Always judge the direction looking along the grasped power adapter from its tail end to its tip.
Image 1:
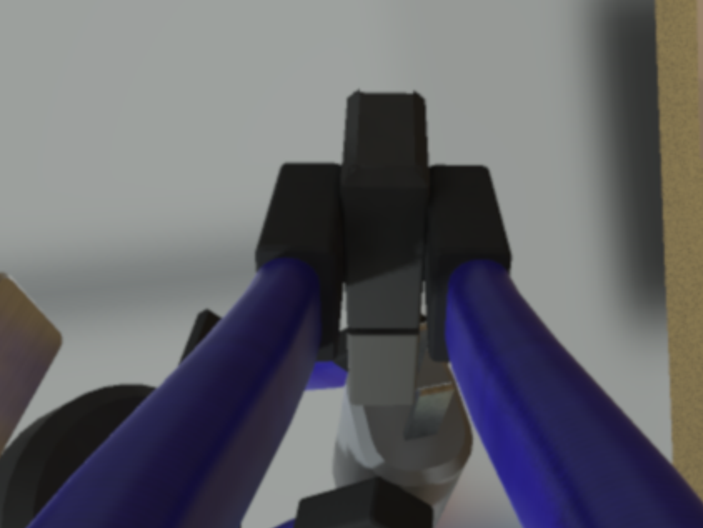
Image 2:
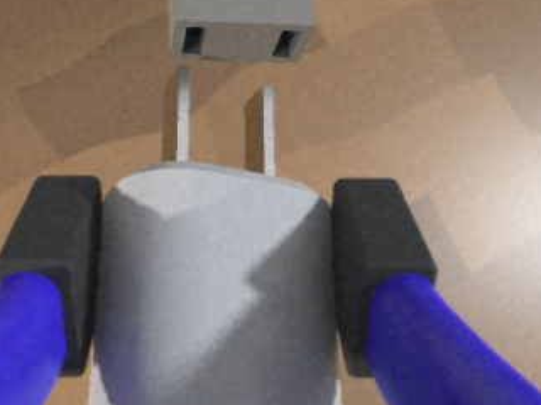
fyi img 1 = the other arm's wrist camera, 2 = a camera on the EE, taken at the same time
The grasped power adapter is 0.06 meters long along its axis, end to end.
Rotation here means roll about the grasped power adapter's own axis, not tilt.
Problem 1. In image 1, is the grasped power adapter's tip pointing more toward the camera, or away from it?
toward
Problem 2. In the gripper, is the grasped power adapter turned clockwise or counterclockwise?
clockwise
